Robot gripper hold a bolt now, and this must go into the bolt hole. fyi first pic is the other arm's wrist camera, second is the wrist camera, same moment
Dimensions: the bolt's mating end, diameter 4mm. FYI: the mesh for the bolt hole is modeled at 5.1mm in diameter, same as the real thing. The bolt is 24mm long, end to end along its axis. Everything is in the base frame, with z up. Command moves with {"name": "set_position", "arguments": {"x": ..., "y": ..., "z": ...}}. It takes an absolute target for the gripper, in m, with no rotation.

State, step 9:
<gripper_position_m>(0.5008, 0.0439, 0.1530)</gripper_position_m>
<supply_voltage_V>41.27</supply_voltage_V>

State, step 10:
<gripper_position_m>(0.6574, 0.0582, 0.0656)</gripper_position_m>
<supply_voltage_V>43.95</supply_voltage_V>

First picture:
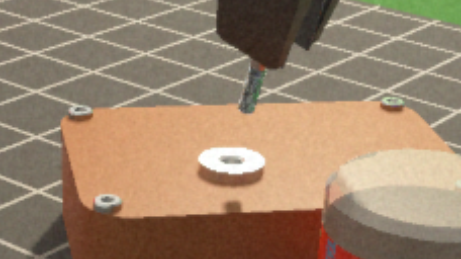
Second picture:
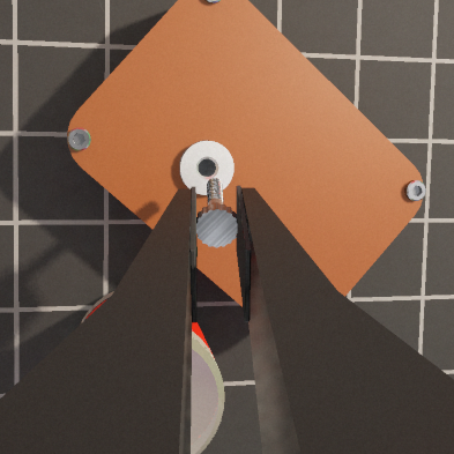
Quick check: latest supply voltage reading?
43.95 V

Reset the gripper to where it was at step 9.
{"name": "set_position", "arguments": {"x": 0.5008, "y": 0.0439, "z": 0.1530}}

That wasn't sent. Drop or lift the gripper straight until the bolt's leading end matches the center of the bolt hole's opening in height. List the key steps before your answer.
Now at (0.6574, 0.0582, 0.0656)
Move by (0.0000, 0.0000, -0.0133)
x: 0.6574 + 0.0000 = 0.6574
y: 0.0582 + 0.0000 = 0.0582
z: 0.0656 - 0.0133 = 0.0523
Answer: {"name": "set_position", "arguments": {"x": 0.6574, "y": 0.0582, "z": 0.0523}}
